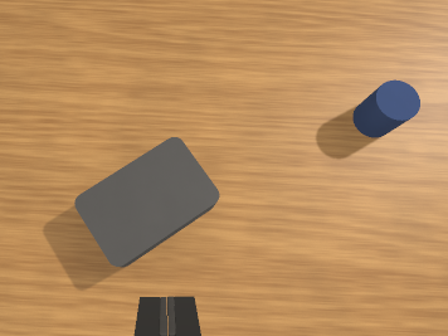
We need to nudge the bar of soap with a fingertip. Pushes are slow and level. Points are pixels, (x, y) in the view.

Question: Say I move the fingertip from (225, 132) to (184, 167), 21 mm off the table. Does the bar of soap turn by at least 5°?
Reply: No.
